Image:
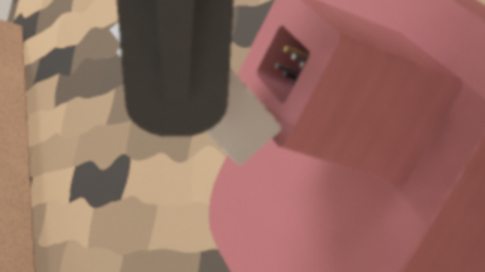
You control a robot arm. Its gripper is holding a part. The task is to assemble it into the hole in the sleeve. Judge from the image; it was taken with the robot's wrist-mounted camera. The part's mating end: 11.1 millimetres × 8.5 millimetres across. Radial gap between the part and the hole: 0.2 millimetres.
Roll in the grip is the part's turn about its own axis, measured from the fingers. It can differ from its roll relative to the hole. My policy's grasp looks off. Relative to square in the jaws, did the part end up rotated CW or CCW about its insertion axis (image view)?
CCW
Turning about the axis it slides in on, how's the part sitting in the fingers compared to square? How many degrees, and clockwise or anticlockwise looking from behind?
27 degrees anticlockwise
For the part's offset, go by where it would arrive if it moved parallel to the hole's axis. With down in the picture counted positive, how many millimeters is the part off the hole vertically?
11 mm
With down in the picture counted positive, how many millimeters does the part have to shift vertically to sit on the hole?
-11 mm
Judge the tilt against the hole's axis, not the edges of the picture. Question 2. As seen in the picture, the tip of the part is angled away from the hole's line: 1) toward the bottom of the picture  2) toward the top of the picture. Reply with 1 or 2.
1
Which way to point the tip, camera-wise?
Toward the camera.
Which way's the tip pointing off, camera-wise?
Away from the camera.
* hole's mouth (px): (282, 63)
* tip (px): (244, 128)
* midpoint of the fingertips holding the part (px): (176, 85)
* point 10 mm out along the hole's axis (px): (225, 43)
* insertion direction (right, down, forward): [0.87, 0.28, 0.40]
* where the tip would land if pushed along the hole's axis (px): (259, 133)
